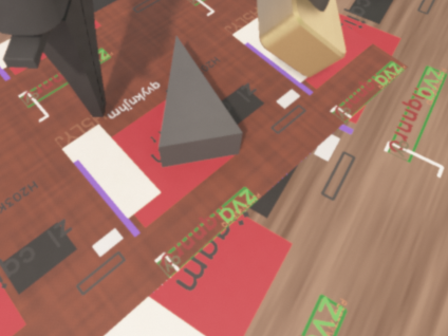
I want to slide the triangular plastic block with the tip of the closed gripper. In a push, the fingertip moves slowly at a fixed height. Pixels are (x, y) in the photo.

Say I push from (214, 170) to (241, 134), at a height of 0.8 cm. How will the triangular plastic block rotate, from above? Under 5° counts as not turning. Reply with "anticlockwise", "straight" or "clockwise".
anticlockwise
